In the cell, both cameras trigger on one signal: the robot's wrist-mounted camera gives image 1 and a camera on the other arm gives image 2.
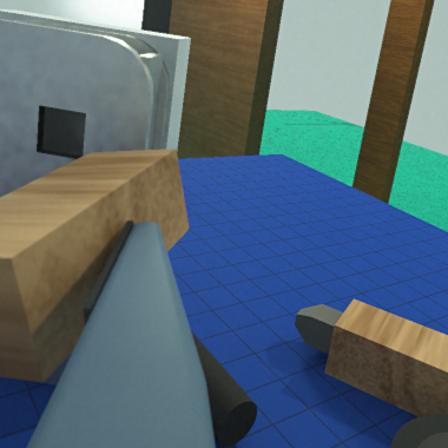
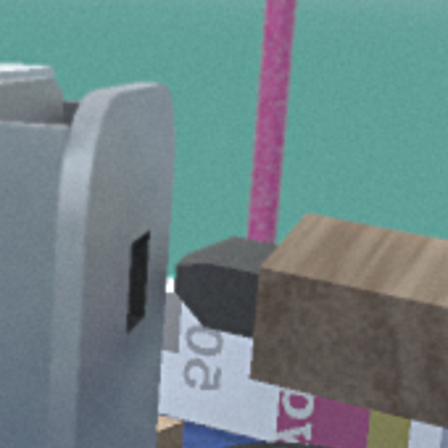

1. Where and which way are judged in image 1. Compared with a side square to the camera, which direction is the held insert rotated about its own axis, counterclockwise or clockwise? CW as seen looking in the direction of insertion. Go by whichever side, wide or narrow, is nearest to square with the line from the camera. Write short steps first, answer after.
Across its leading end, its midline runs from (169, 159) to (172, 175)
Square to the camera, that would run from (165, 160) to (176, 174)
So it's rolled about 30° clockwise
So: Clockwise
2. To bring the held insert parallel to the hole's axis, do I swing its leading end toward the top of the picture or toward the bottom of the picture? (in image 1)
Down
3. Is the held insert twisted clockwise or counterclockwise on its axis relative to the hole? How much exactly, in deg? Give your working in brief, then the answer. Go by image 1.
Across its leading end, its midline runs from (169, 159) to (172, 175)
Matched to the hole, that would run from (171, 159) to (170, 175)
So it's rolled about 15° counterclockwise
So: 15 deg counterclockwise
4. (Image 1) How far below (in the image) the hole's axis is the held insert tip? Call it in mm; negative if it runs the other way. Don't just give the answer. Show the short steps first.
Leading end at (171, 167), hole at (60, 132)
Gap along the axis ≈ 0.7 mm
Pushed straight in, it lands at (171, 166)
Its miss has a component of 31.0 px toward the bottom of the picture
Scale that way ≈ 3.9 px/mm
Offset = 31.0 / 3.9 = 7.9 mm
So: 7.9
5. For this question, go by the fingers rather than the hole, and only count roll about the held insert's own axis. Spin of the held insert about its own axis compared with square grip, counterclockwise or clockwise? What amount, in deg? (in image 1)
7 deg counterclockwise
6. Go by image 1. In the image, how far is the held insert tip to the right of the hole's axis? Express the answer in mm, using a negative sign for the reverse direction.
28.1
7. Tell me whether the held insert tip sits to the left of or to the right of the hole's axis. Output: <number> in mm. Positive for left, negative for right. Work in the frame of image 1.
-28.1
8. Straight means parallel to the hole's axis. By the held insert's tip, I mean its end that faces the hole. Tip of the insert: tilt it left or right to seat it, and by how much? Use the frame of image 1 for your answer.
Left by 11°
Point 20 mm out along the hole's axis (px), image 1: (18, 151)
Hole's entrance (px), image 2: (138, 281)
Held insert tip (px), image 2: (180, 272)
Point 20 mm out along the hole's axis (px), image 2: (290, 295)
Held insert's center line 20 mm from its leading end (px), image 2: (306, 300)
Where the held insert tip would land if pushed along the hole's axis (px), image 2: (175, 272)
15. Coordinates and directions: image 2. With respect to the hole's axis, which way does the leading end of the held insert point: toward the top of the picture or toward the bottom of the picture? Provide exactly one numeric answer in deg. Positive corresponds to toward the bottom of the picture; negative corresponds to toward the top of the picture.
-7
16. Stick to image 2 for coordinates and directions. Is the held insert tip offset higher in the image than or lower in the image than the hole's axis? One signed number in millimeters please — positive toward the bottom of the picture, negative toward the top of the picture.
-1.8
